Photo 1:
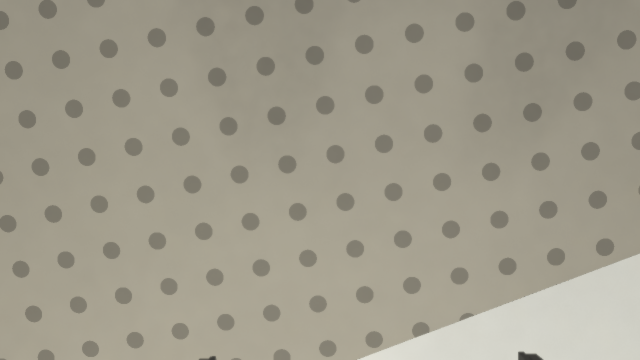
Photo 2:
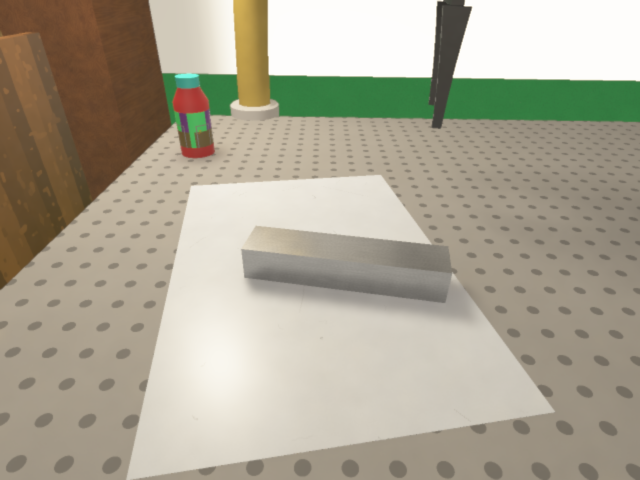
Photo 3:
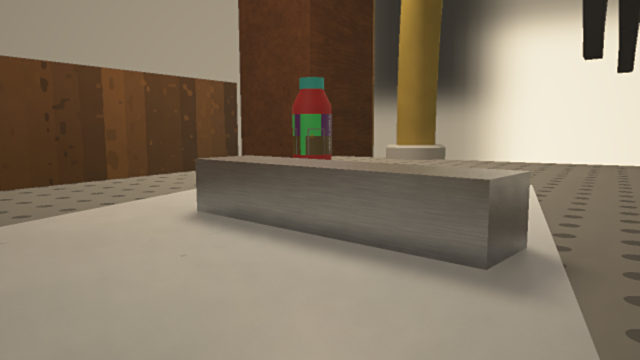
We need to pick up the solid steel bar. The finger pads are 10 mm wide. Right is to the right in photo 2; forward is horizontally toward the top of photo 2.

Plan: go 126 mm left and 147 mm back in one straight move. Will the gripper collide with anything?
No.
